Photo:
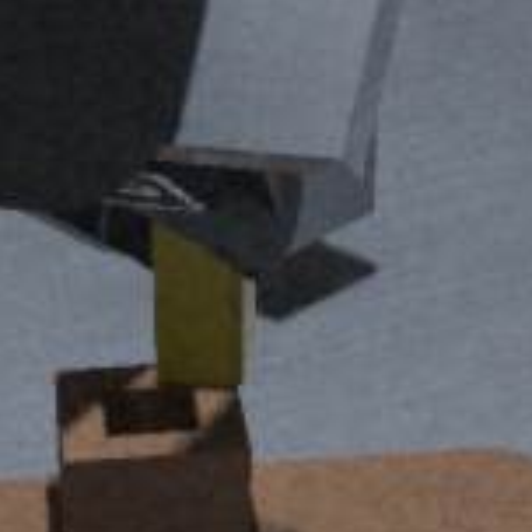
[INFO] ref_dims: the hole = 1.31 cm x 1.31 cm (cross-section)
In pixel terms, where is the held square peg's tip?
(205, 363)
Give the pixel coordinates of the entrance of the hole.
(150, 408)
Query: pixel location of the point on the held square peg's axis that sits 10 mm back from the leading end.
(205, 299)
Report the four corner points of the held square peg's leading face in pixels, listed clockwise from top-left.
(169, 342), (254, 346), (242, 384), (155, 381)
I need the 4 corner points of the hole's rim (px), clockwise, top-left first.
(100, 388), (192, 382), (201, 428), (106, 435)
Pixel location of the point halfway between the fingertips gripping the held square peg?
(217, 211)
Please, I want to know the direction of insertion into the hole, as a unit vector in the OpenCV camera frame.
[0.08, 0.78, 0.62]
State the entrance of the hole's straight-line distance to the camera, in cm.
39.7 cm
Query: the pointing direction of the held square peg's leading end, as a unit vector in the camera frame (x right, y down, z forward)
[0.08, 0.81, 0.58]
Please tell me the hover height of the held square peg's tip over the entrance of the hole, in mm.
1
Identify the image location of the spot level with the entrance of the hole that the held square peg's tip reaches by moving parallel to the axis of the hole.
(205, 369)
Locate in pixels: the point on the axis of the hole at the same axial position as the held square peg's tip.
(150, 402)
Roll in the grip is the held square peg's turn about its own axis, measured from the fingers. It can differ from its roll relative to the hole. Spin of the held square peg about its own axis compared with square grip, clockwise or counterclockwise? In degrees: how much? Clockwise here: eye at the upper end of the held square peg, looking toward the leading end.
17 degrees counterclockwise
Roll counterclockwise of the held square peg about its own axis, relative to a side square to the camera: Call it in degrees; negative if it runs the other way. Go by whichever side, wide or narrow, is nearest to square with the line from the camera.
-9
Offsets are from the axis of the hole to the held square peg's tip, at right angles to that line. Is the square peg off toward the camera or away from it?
away
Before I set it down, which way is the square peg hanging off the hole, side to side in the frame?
Right
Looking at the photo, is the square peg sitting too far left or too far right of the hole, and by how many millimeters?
Too far right, 8 mm
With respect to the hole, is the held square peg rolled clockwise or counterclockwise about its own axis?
Clockwise
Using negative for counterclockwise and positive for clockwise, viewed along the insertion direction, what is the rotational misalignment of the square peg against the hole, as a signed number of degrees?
+14°
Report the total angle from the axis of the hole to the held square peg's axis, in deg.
3
